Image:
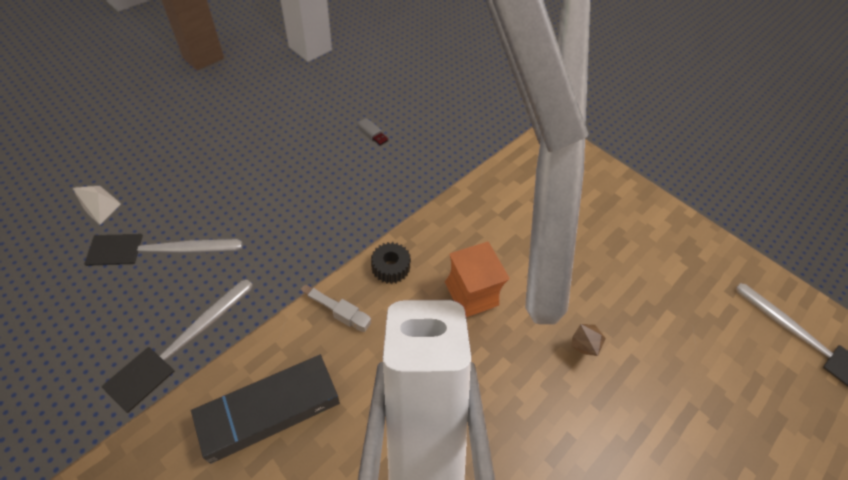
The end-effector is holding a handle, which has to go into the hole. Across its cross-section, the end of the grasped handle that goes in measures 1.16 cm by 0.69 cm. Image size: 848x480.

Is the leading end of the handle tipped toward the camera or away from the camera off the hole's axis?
toward

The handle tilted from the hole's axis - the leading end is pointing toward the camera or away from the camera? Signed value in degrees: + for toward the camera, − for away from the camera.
6

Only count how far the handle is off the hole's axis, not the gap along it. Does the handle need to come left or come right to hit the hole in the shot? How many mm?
Left, 34 mm

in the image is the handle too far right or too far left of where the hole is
too far right

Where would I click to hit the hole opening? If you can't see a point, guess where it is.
[423, 327]

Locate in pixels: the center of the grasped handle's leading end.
[545, 320]

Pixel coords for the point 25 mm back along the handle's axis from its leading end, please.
[553, 236]

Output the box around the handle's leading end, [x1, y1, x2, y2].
[532, 317, 557, 324]

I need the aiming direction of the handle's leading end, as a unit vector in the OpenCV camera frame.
[0.00, 0.93, 0.36]

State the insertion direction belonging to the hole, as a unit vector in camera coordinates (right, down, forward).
[0.00, 0.89, 0.46]

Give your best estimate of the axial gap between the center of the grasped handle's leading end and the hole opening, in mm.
2

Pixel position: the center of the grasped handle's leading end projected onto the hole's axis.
[423, 320]

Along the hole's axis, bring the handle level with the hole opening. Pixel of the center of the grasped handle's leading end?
[544, 327]

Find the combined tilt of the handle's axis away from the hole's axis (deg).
6
